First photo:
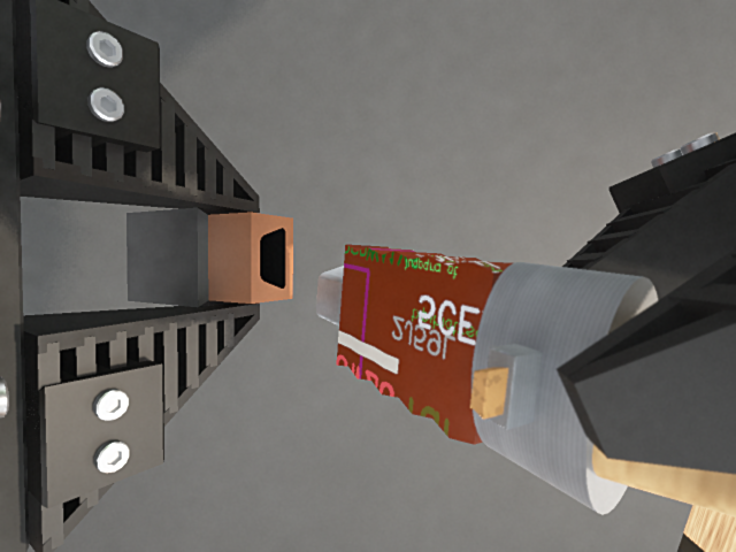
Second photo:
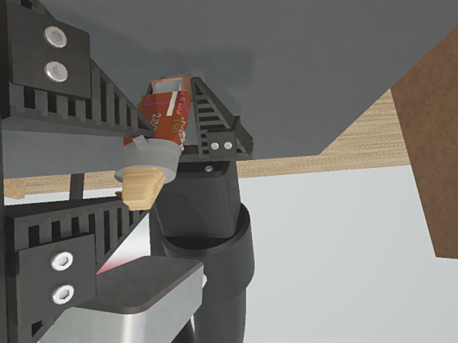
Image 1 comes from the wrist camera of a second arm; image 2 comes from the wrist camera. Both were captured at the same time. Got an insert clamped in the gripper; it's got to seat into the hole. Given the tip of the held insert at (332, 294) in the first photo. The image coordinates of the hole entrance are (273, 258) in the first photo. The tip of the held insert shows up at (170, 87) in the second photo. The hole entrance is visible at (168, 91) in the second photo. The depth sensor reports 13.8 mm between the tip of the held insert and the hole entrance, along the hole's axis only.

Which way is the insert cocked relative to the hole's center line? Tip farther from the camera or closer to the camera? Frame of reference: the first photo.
farther
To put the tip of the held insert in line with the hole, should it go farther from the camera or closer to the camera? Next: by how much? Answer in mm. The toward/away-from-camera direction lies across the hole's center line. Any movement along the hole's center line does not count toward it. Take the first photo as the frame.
closer, 3 mm
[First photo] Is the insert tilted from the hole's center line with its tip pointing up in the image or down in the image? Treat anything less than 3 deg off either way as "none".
up
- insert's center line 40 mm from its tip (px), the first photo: (480, 347)
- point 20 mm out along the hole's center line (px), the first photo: (352, 259)
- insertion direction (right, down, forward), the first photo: [-0.88, -0.03, 0.48]
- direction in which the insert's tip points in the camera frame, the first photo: [-0.54, -0.13, 0.83]
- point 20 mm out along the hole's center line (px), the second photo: (152, 95)
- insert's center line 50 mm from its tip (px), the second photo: (149, 161)
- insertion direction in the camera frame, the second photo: [0.18, -0.38, 0.91]
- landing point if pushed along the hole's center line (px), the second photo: (180, 85)
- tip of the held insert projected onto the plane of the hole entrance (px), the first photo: (281, 291)
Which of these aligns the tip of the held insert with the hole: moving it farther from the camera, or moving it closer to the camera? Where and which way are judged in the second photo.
farther
